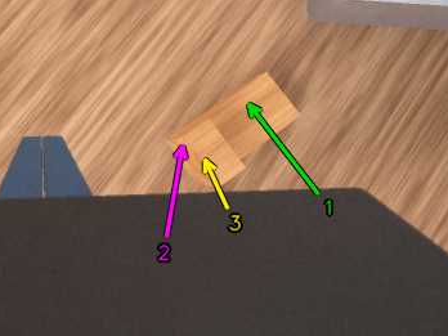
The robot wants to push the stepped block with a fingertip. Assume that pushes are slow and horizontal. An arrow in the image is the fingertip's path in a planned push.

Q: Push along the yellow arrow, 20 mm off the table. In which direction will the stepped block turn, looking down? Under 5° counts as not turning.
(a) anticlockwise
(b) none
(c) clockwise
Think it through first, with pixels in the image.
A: The push goes from (227, 207) to (205, 160).
In the image, it goes mostly up.
The center of mass is at (226, 134).
The push's line passes left of the center of mass.
Pushing up, left of the center of mass, turns it clockwise.
Answer: c
